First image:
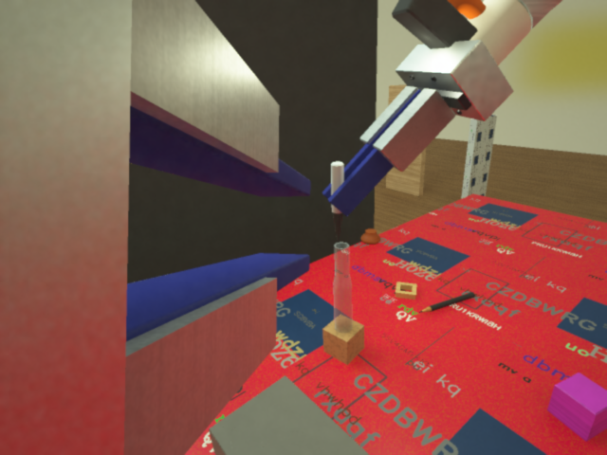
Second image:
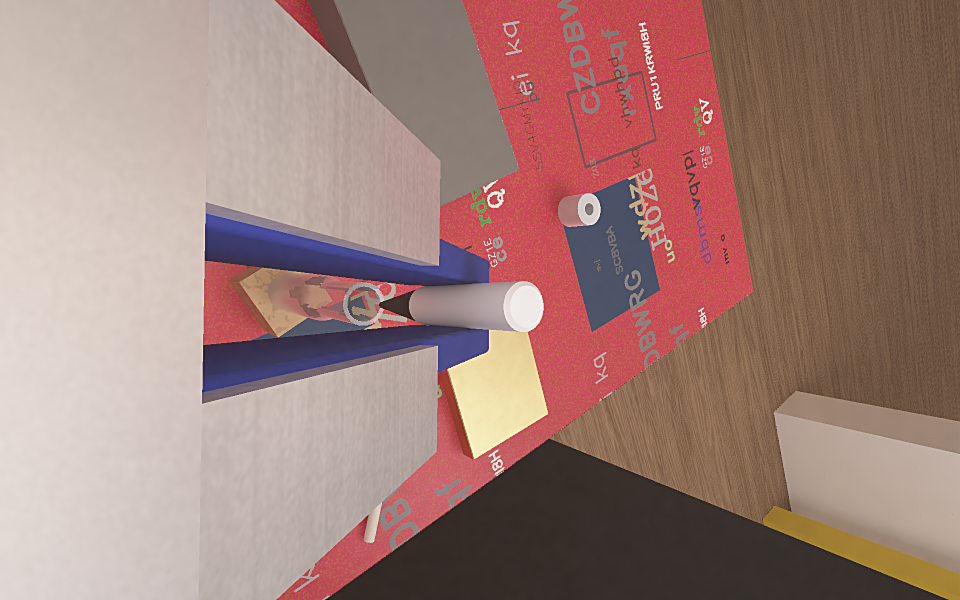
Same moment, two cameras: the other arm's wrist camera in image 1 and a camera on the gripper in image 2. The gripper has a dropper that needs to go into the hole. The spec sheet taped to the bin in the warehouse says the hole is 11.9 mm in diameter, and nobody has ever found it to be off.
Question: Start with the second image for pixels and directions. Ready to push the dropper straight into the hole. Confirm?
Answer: Not yet. Swing the dropper's back end 3 degrees down in the image, pivoting on its tip. Move the dropper 0.7 mm down in the image and 3.5 mm closer to the camera. Then push it straight in.
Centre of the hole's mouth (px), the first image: (341, 245)
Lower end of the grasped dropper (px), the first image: (338, 239)
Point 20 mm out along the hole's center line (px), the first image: (341, 226)
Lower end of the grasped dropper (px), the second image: (382, 304)
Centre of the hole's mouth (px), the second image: (364, 304)
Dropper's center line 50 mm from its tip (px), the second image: (461, 305)
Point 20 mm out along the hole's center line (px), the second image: (388, 308)
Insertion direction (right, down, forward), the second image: [-0.56, -0.05, 0.83]
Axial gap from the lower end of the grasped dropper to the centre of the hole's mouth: 6.9 mm
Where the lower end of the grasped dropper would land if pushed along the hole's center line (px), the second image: (373, 303)
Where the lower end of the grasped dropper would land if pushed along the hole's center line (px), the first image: (338, 246)
